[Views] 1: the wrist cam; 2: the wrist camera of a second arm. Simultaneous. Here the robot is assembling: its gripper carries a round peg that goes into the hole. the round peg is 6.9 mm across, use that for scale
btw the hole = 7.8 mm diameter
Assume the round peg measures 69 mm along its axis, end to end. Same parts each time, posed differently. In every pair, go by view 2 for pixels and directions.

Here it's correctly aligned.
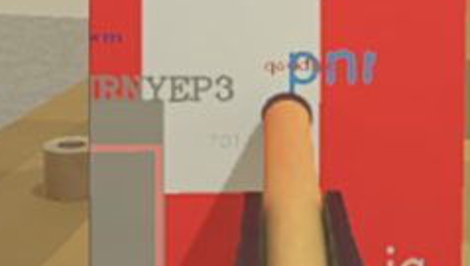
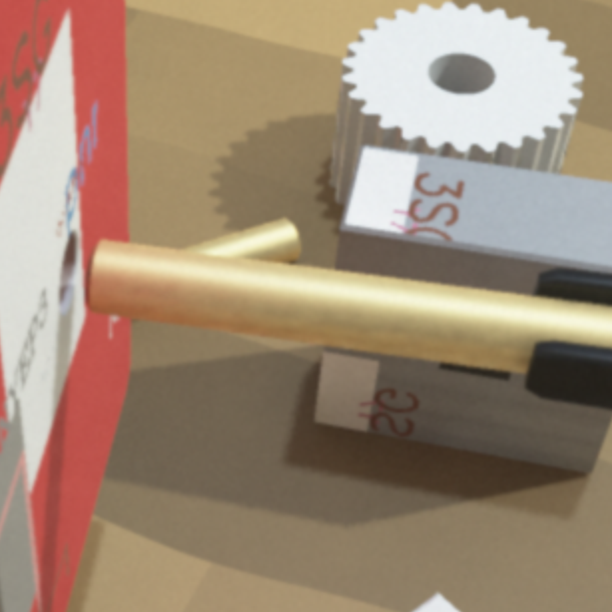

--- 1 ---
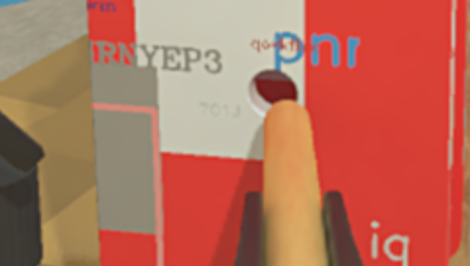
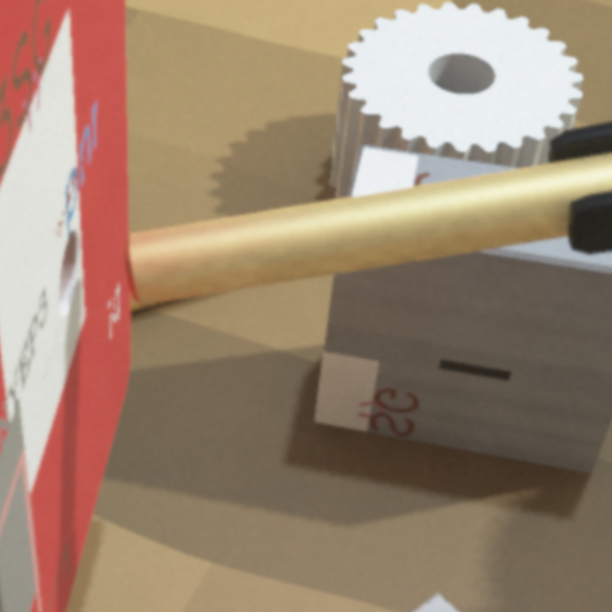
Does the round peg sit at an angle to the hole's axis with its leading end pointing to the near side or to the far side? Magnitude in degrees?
Near side, 3°
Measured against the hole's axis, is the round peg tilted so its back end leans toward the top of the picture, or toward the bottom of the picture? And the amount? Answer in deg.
Up, 17°
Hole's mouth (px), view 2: x=69, y=272
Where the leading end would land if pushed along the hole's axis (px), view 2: x=77, y=263

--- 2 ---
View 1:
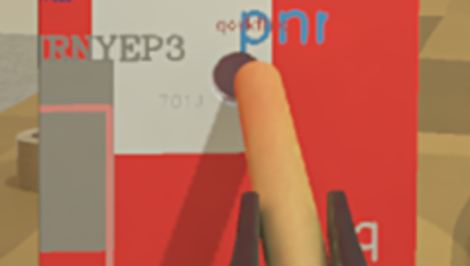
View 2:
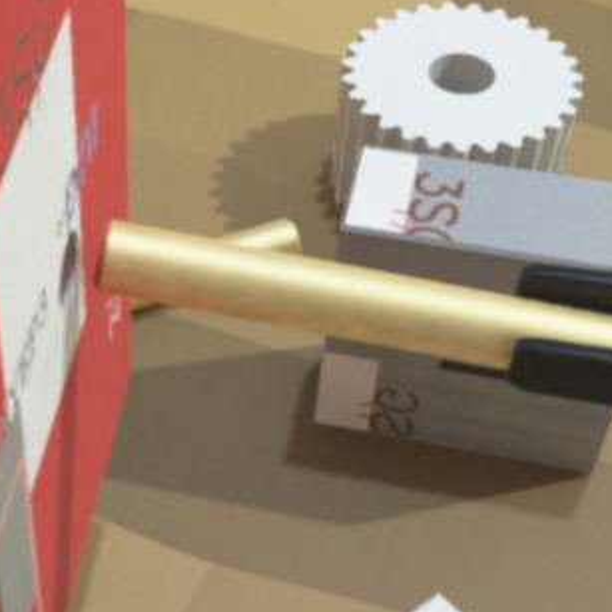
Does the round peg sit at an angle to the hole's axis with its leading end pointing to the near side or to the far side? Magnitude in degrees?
Near side, 11°
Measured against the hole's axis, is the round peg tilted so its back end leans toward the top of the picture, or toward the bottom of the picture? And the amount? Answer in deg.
Down, 3°
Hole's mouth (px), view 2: x=69, y=272
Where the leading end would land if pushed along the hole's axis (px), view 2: x=75, y=251

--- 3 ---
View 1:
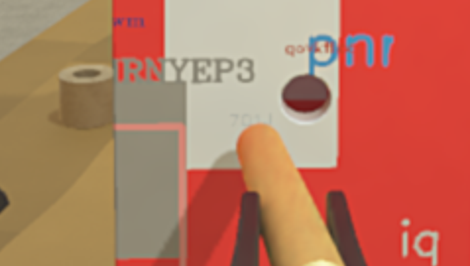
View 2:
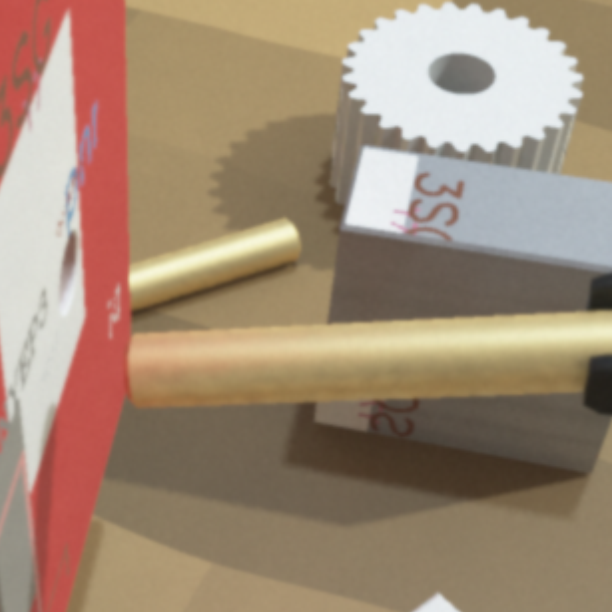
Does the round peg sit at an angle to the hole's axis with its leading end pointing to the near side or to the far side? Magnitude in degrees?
Far side, 4°
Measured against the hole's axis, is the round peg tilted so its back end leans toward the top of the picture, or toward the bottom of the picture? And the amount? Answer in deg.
Up, 11°
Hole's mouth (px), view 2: x=69, y=272
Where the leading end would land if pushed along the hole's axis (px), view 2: x=53, y=360

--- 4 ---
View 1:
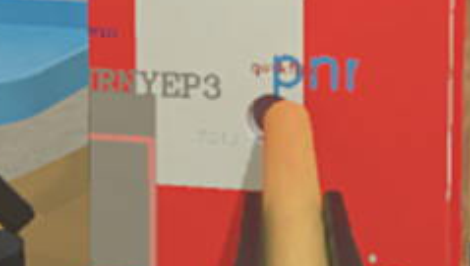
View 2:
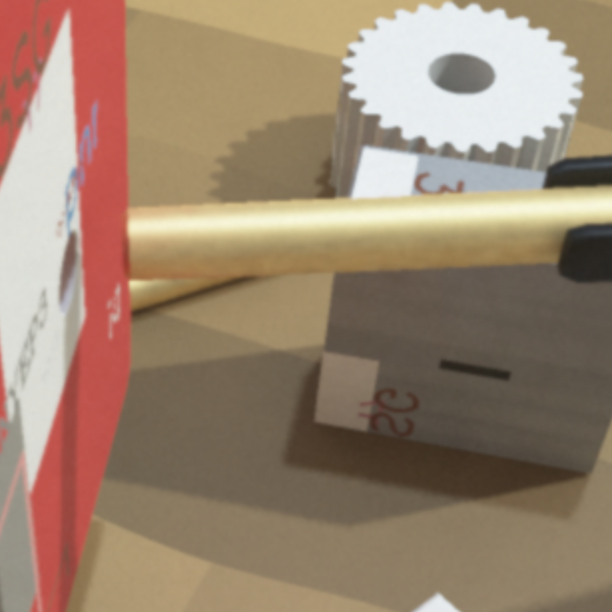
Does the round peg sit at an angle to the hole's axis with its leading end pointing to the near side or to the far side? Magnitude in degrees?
Near side, 9°
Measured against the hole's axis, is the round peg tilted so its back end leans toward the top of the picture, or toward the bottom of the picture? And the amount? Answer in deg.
Up, 10°
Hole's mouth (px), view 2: x=69, y=272
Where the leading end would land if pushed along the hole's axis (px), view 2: x=76, y=239

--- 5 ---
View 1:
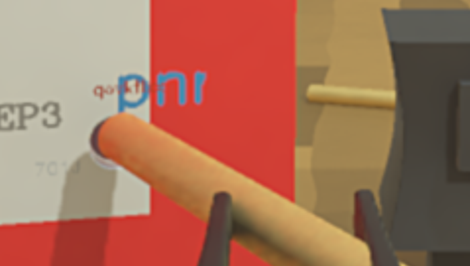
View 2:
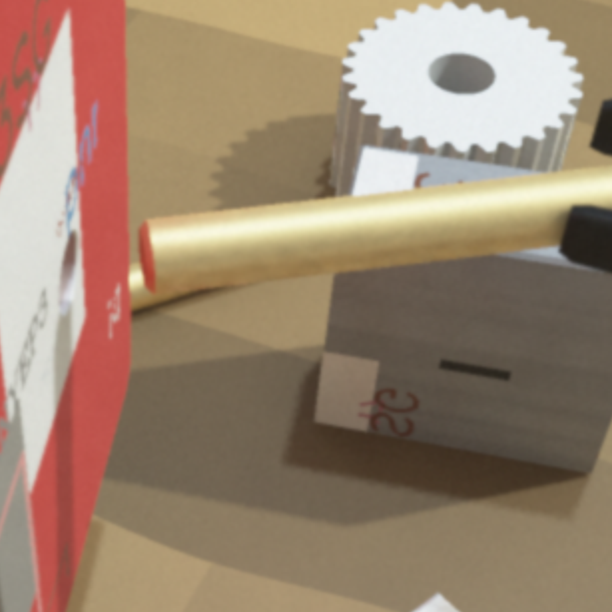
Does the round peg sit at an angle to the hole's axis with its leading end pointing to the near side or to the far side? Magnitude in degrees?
Near side, 14°
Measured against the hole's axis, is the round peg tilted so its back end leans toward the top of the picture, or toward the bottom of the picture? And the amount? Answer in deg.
Up, 14°
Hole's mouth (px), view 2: x=69, y=272
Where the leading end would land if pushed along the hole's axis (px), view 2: x=68, y=248
